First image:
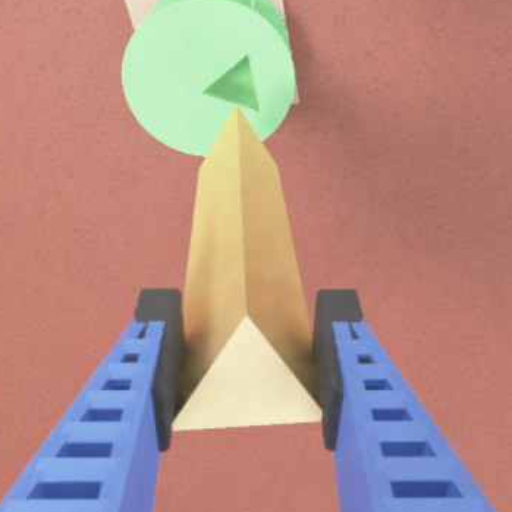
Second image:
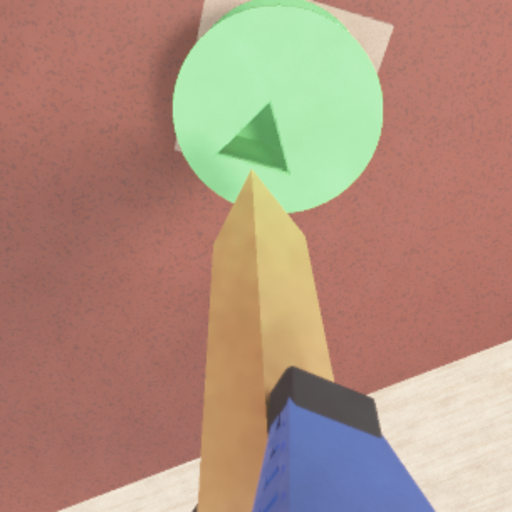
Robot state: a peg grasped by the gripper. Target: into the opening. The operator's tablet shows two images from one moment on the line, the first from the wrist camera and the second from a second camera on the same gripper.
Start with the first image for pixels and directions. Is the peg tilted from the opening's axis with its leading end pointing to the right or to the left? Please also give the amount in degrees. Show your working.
Leading end at (237, 146)
50 mm back along its center line: (240, 209)
If it were straight, that would be at (233, 222)
The difference has a component of 6.0 px to the right
At about 3.01 px/mm, that's 6.0 / 3.01 = 2.0 mm
Its rear end leans asin(2.0 / 50) = 2° that way, so its leading end points to the left
Answer: Left, 2°
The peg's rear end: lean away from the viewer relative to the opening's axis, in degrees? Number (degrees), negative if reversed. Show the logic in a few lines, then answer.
Leading end at (237, 146)
50 mm back along its center line: (240, 209)
If it were straight, that would be at (233, 222)
The difference has a component of 13.0 px toward the viewer
At about 2.4 px/mm, that's 13.0 / 2.4 = 5.4 mm
Its rear end leans asin(5.4 / 50) = 6° that way, so its leading end points away from the viewer
Answer: -6
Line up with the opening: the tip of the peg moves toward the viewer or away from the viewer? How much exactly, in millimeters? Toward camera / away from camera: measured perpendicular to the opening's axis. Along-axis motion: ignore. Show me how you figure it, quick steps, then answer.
The first image: leading end at (237, 146), opening at (236, 87)
The second image: leading end at (256, 217), opening at (258, 144)
Let g be the gap along the axis, d the offset away from the first image's camera, and s the offset to the right in the first image
s ≈ 2.7 mm
In the first image it looks 24.9 mm out along the axis: 0.4 g + 0.92 d - 0.01 s = 24.9
In the second image it looks 25.8 mm out along the axis: 0.31 g - 0.37 d + 0.88 s = 25.8
Solving: g = 71.0 mm, d = -3.8 mm
Answer: Away, 3.8 mm
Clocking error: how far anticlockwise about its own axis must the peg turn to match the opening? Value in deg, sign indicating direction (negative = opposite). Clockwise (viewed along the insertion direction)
-20
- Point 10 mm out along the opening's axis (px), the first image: (235, 95)
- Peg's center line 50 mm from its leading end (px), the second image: (262, 307)
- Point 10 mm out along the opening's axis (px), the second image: (257, 150)
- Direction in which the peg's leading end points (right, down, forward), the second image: [-0.08, -0.52, 0.85]
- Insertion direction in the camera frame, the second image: [-0.01, -0.45, 0.89]
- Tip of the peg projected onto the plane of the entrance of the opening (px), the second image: (263, 153)
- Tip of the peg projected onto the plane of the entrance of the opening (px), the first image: (241, 81)
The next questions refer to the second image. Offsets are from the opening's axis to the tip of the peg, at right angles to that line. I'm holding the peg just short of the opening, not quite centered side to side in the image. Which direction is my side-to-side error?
Rightward.
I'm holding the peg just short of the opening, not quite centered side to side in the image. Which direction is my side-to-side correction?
Leftward.
